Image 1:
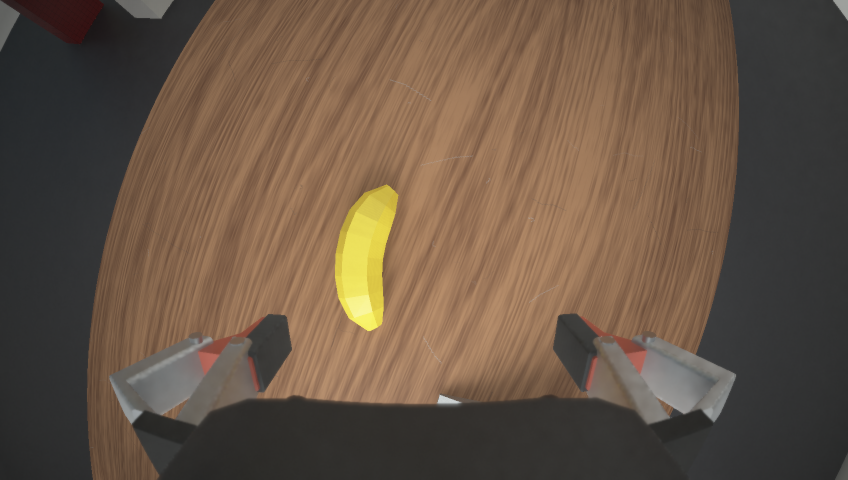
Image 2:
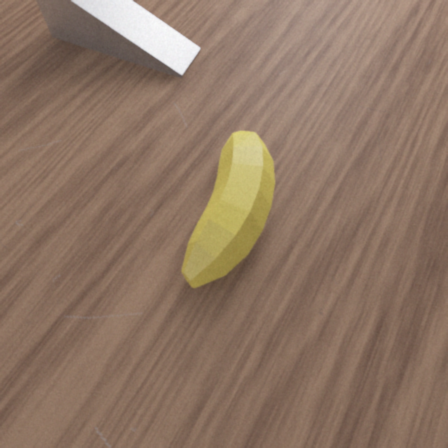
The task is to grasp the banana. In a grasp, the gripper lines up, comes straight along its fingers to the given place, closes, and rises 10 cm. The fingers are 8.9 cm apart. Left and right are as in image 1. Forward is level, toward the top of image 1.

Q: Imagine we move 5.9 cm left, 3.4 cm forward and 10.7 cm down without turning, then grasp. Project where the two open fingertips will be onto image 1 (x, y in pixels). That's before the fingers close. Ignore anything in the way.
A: (266, 244) and (398, 244)

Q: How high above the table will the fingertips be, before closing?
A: 1.2 cm

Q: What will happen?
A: It's held firmly, and lifts cleanly.
